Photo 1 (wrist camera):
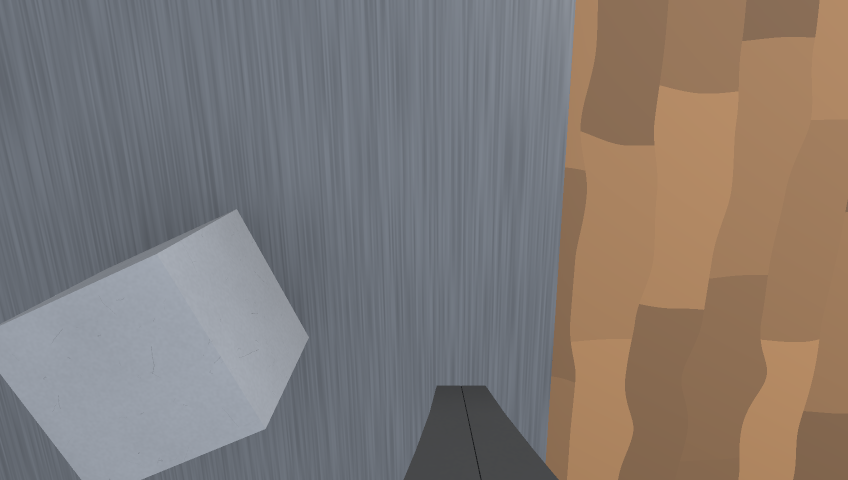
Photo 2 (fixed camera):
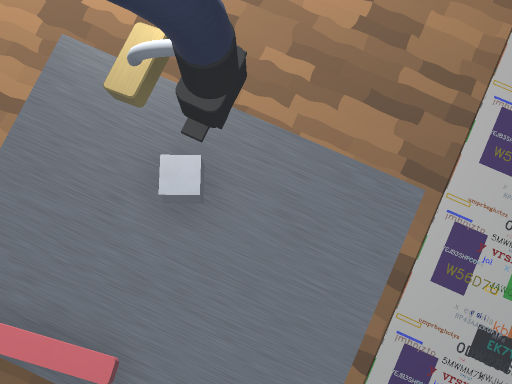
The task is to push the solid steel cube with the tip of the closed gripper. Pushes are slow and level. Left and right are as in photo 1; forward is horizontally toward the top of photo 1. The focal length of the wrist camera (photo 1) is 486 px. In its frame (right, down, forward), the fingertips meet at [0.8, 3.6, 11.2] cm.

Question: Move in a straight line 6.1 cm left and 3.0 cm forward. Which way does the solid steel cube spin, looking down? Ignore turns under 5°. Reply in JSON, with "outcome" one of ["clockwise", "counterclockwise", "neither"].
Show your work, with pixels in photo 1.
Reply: The push goes from [460, 397] to [176, 276].
In photo 1, it goes mostly left.
The center of mass is at [173, 337]. Projected to the push's height, it's at [156, 354].
The push's line passes above the center of mass.
Pushing left, above the center of mass, turns it counterclockwise.
Answer: {"outcome": "counterclockwise"}

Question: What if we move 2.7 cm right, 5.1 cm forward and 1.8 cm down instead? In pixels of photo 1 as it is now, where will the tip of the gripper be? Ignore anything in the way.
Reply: [572, 163]
